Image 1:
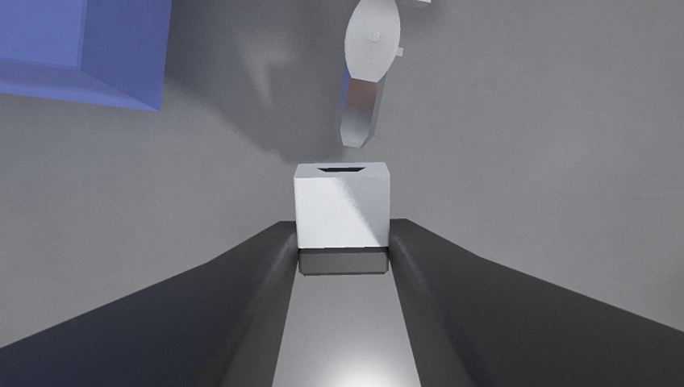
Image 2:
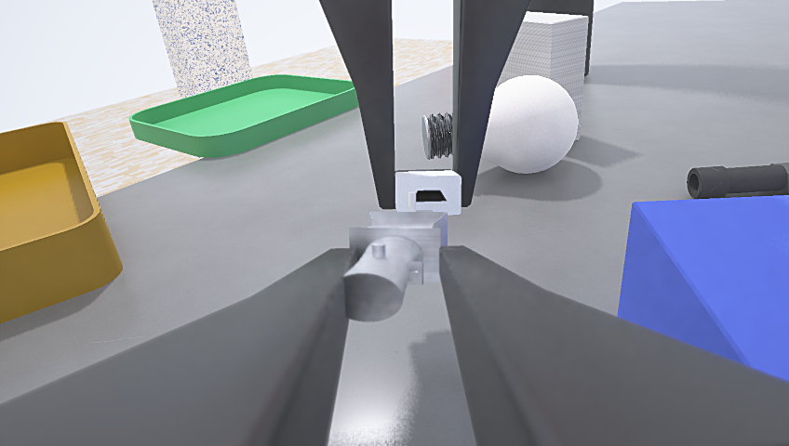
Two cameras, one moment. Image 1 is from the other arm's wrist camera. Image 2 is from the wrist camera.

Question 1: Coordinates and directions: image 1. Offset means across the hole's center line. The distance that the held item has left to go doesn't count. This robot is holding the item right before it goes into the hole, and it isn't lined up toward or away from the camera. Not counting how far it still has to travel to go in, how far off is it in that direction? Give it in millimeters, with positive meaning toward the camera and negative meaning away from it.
-5 mm
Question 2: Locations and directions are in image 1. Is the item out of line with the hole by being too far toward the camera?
No
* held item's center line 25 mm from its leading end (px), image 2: x=412, y=228
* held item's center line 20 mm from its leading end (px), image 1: x=368, y=57
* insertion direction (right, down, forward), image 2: [-0.03, -0.19, 0.98]
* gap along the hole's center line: 4 mm
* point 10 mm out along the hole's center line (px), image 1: x=340, y=125
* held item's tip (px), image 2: x=423, y=212
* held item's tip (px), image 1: x=351, y=146
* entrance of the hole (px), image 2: x=429, y=195
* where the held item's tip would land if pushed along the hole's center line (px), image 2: x=422, y=210
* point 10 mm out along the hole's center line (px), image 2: x=432, y=200
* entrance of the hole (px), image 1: x=341, y=169
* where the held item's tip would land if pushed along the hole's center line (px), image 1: x=351, y=164
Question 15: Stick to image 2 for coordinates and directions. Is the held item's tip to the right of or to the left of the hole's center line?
left
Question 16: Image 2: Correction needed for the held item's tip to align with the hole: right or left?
right
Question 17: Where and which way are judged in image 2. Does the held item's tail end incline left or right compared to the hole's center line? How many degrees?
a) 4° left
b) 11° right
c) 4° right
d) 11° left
d
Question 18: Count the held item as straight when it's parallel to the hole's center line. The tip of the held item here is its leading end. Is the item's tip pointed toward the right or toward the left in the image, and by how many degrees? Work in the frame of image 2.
Toward the right, 11°
